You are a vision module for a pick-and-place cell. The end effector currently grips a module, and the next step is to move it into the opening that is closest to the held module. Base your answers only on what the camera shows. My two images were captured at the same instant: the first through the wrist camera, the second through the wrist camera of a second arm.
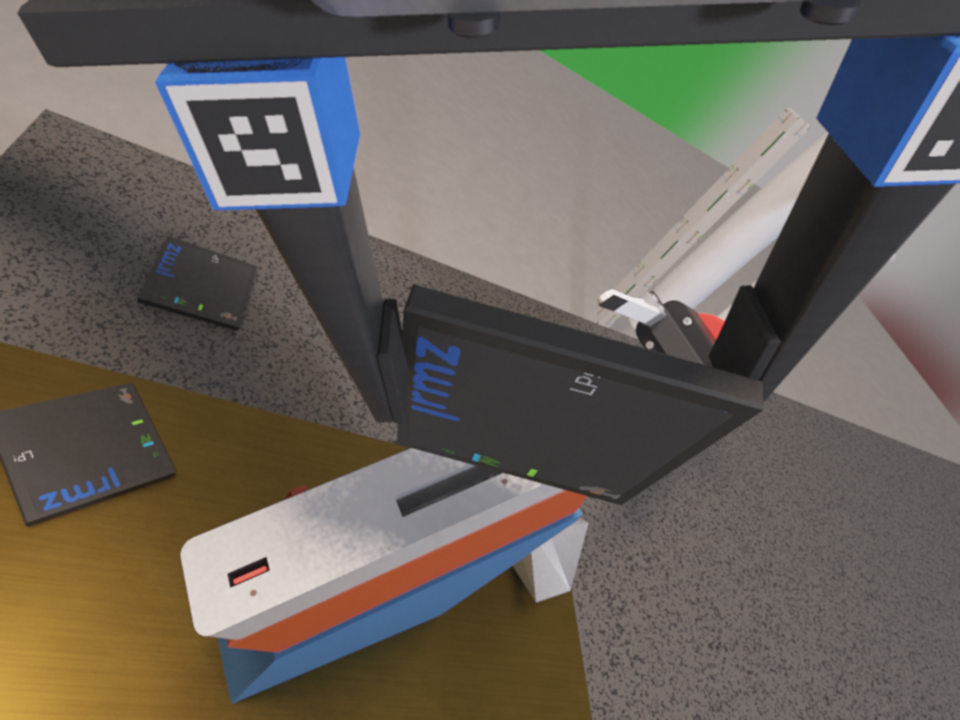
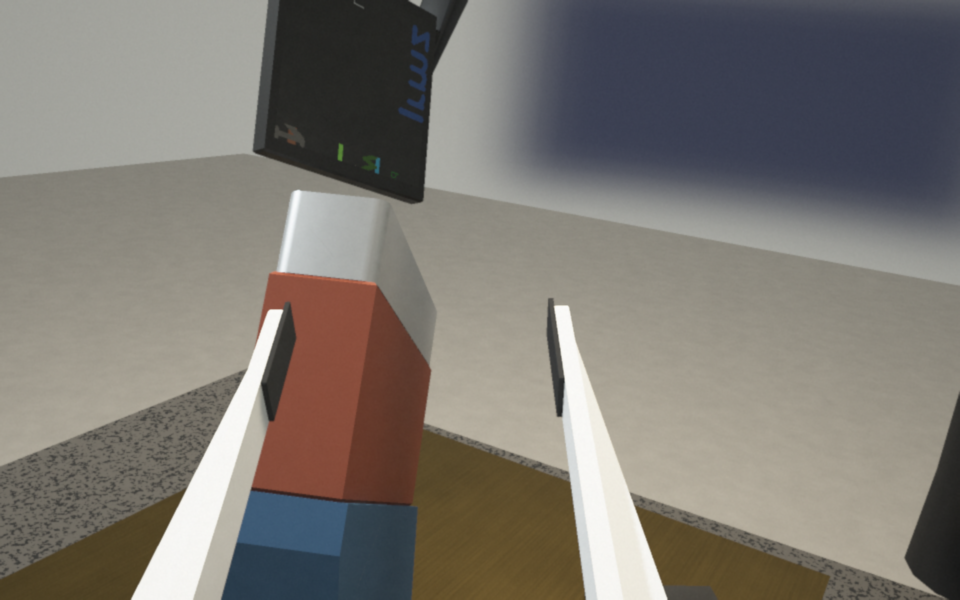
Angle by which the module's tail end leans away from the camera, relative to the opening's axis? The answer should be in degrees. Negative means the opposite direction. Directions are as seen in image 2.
-5
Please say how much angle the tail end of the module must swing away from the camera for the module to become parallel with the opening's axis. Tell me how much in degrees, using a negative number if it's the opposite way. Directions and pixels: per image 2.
5
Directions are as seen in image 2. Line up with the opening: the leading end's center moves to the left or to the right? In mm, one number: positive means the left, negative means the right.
-7.6
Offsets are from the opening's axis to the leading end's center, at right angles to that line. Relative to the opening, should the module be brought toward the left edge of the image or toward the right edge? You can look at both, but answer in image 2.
It should be brought toward the right edge.
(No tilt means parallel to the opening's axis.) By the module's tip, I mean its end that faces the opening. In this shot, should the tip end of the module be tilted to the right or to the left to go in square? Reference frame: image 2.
It should be tilted to the left.
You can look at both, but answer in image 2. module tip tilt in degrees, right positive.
5
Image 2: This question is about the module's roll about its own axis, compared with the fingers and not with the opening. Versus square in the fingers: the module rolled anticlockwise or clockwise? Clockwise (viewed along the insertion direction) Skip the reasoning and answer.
Clockwise
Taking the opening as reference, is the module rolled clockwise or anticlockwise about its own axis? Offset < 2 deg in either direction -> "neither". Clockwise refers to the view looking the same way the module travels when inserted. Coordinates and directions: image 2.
Clockwise
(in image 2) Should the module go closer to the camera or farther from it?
Closer
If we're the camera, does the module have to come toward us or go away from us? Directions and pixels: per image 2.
toward us
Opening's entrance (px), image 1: (496, 464)
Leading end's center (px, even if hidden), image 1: (510, 465)
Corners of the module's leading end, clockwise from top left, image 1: (404, 428), (619, 487), (618, 503), (399, 443)
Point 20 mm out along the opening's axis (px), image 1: (499, 443)
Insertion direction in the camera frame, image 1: [-0.03, 0.49, 0.87]
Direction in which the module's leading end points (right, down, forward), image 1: [-0.15, 0.47, 0.87]
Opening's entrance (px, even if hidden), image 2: (358, 238)
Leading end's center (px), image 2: (344, 180)
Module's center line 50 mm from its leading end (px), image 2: (357, 41)
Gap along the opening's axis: 20.1 mm
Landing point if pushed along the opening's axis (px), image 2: (334, 236)
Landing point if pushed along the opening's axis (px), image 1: (506, 485)
